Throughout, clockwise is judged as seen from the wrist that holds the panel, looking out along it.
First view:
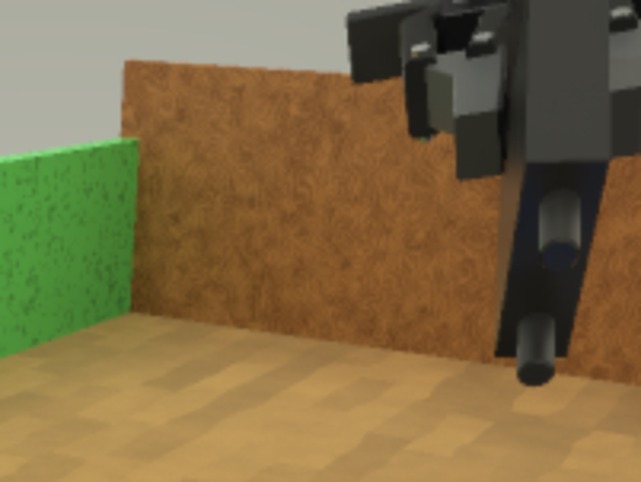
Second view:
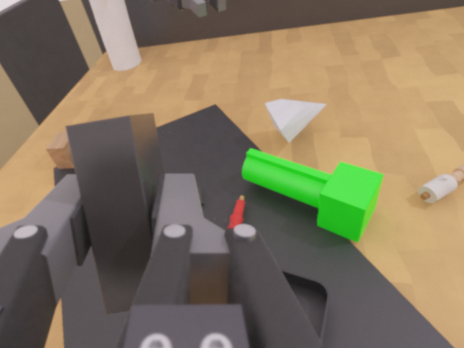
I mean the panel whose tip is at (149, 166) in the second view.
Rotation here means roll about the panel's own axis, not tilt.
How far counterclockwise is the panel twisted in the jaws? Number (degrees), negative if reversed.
+9
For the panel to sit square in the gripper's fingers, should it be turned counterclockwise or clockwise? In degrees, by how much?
9° clockwise
